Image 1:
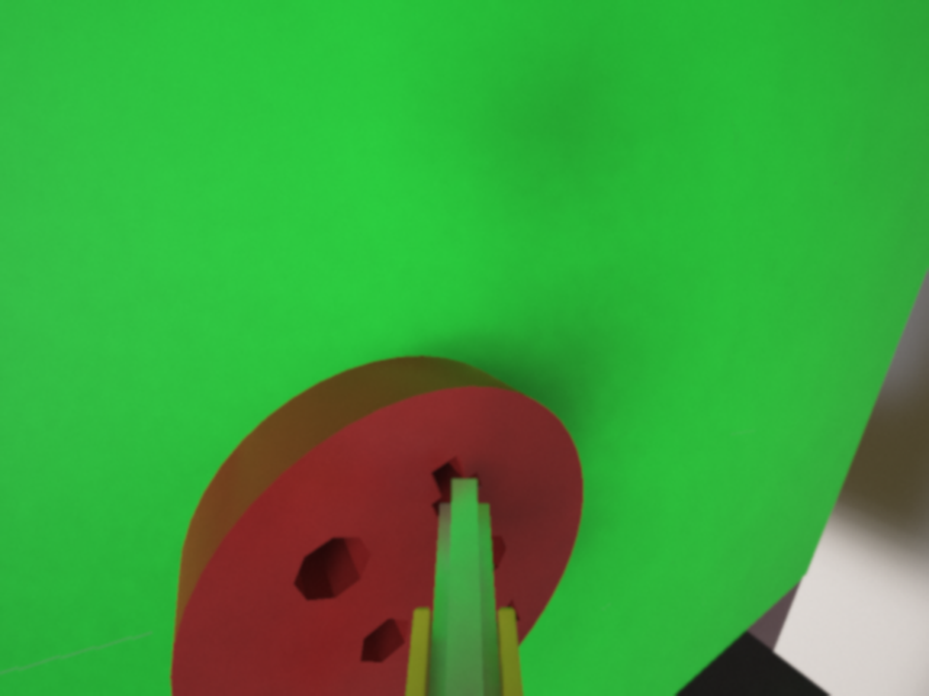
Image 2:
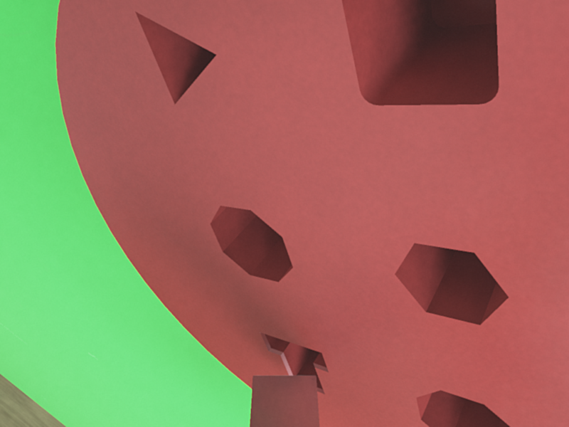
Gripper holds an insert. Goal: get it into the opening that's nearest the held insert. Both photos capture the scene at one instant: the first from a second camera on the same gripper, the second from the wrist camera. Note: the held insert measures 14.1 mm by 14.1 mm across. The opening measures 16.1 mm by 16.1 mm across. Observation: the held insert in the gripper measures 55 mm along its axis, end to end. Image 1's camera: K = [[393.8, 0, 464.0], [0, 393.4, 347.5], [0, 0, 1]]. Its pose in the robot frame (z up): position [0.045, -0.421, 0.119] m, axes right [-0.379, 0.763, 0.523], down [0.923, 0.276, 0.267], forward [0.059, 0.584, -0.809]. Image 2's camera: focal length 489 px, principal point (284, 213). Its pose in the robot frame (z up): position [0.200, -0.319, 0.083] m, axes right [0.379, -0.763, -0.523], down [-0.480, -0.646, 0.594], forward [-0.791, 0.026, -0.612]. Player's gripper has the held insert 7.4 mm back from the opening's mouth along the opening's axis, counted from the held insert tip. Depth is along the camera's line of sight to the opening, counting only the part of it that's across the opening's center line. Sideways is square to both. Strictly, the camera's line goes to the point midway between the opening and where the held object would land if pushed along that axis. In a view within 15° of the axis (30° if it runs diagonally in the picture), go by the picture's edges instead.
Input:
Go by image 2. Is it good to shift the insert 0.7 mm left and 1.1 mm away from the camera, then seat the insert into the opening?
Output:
No. That move goes the wrong way. Swing the insert's rear end 26 deg left and 22 deg away from the camera, pivoting on its tip. Turn it 15 deg counterclockwise, as seen from its rear end. Shift the insert 0.7 mm left and 1.1 mm towards the camera. Then guide it straight in.
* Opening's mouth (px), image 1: (453, 483)
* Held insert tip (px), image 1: (464, 494)
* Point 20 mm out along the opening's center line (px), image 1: (491, 525)
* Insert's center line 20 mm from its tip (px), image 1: (464, 563)
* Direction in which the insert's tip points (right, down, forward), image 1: [0.00, -0.52, 0.86]
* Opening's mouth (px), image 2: (299, 365)
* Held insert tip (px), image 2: (284, 394)
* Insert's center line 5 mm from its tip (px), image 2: (284, 413)
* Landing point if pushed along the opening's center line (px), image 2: (300, 369)
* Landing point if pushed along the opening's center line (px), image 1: (451, 480)
